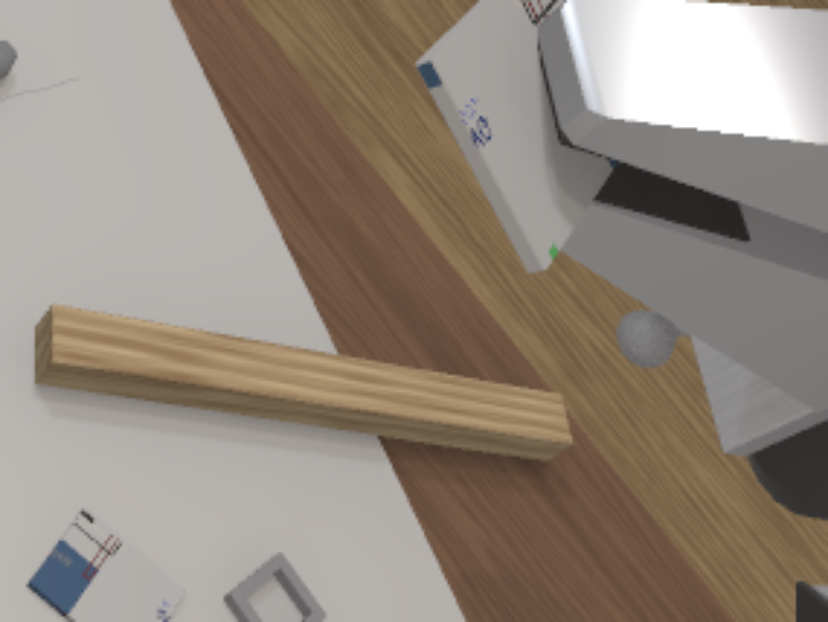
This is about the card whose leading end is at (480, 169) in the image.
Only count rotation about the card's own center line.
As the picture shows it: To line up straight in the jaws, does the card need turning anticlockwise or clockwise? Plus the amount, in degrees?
Anticlockwise, 18°
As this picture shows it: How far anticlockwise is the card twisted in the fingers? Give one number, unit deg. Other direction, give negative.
-18
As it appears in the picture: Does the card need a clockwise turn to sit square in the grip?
No
